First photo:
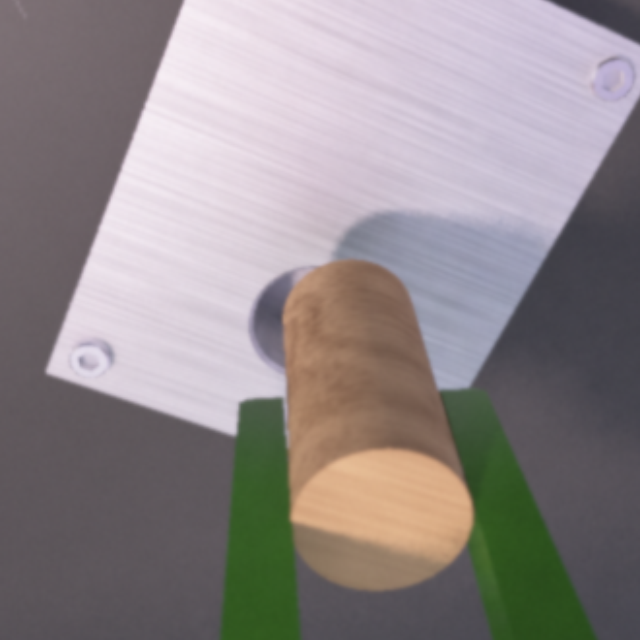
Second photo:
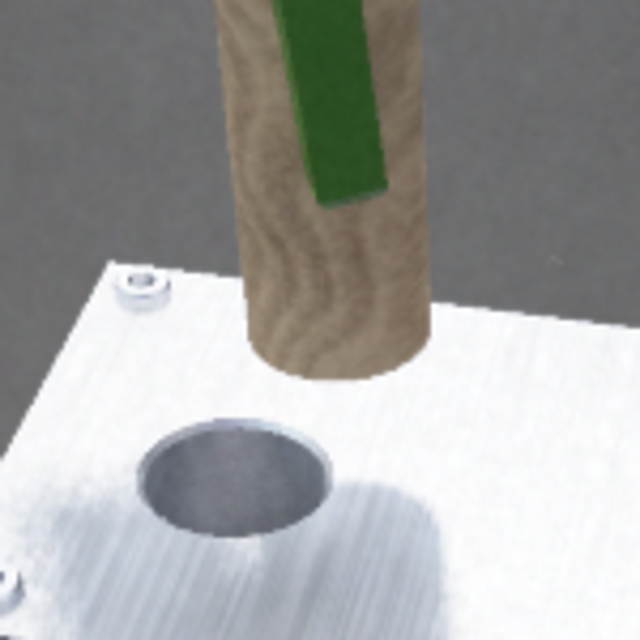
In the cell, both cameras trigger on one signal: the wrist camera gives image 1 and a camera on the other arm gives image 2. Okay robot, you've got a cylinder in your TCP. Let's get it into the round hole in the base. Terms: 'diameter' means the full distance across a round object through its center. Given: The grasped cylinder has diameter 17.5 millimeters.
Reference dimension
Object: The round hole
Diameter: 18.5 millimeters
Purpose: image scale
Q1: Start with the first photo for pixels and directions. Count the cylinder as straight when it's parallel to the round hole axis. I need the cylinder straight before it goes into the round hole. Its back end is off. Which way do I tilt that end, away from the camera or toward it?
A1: Toward the camera.

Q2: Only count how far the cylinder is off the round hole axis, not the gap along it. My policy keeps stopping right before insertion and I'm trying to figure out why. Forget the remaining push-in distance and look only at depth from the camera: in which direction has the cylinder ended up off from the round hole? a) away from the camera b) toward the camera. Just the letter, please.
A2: b

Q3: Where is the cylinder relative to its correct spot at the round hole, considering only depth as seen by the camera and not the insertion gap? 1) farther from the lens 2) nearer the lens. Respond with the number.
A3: 2

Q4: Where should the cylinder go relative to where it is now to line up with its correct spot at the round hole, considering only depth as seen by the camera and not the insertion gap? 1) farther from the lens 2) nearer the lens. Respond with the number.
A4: 1

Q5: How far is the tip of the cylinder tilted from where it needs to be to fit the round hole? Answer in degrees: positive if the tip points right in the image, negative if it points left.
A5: +1.8°

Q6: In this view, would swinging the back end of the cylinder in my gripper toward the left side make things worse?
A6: Yes

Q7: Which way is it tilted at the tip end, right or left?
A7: right

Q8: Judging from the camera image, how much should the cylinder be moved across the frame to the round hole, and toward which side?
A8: 5 mm toward the left

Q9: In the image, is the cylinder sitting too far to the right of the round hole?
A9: Yes
